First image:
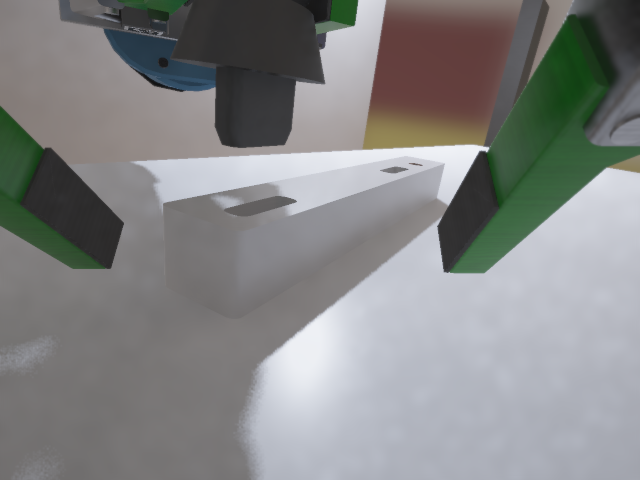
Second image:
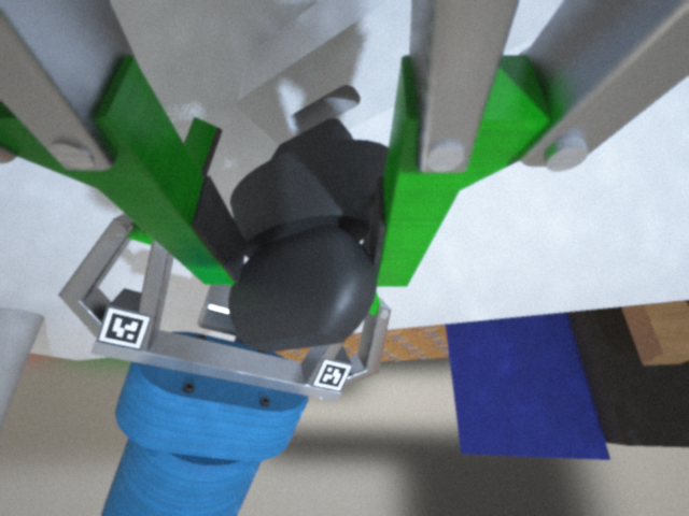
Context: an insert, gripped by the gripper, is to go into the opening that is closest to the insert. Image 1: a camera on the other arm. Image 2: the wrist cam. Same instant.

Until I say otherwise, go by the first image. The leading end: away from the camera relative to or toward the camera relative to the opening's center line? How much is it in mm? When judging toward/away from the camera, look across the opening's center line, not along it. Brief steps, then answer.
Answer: The first image: leading end at (255, 144), opening at (263, 205)
The second image: leading end at (310, 139), opening at (321, 111)
Let g be the gap along the axis, d the offset away from the first image's camera, and s the offset to the right in the first image
s ≈ -3.8 mm
In the first image it looks 18.7 mm out along the axis: 0.96 g + 0.28 d = 18.7
In the second image it looks 8.9 mm out along the axis: 0.64 g - 0.75 d + 0.16 s = 8.9
Solving: g = 18.6 mm, d = 3.2 mm
Answer: away, 3.2 mm

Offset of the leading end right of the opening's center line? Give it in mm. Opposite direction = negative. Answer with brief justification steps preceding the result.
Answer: Leading end at (255, 144), opening at (263, 205)
Gap along the axis ≈ 18.6 mm
Pushed straight in, it lands at (252, 201)
Its miss has a component of 11.6 px left
Scale that way ≈ 3.09 px/mm
Offset = 11.6 / 3.09 = 3.8 mm
Answer: -3.8

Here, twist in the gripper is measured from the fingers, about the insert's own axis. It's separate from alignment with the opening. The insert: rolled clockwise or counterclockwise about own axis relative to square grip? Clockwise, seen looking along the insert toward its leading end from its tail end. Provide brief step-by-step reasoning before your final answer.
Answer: Across its leading end, its midline runs from (245, 142) to (265, 146)
Square in the fingers, that would run from (251, 142) to (259, 146)
So it's rolled about 32° counterclockwise
Answer: counterclockwise
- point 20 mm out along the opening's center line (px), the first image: (267, 142)
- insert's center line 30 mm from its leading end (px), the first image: (261, 37)
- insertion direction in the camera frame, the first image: [-0.12, 0.93, 0.35]
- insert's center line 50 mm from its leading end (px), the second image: (299, 280)
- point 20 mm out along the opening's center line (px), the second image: (319, 152)
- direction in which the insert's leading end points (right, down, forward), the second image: [0.02, -0.89, 0.45]
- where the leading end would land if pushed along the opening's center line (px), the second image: (314, 101)
